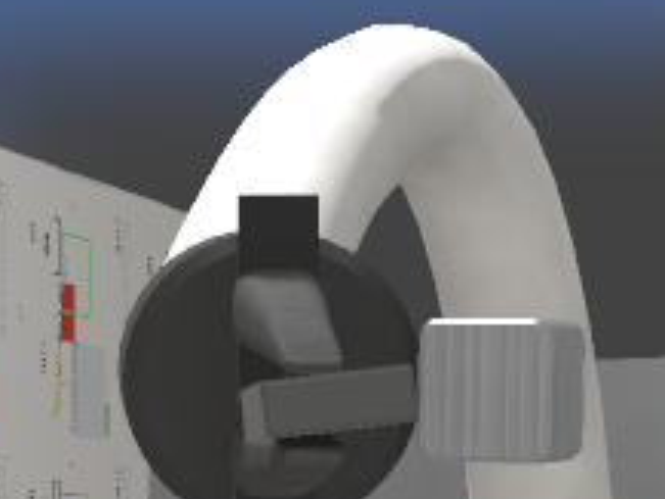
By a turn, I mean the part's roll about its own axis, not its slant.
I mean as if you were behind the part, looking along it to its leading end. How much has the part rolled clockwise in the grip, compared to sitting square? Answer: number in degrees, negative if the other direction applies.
7

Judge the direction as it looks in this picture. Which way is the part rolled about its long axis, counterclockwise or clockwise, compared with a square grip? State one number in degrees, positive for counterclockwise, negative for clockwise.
7

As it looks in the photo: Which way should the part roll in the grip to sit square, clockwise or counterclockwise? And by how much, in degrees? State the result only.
Clockwise, 7°

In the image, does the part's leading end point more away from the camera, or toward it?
Toward

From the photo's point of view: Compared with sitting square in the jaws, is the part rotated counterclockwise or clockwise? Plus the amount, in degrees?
Counterclockwise, 7°
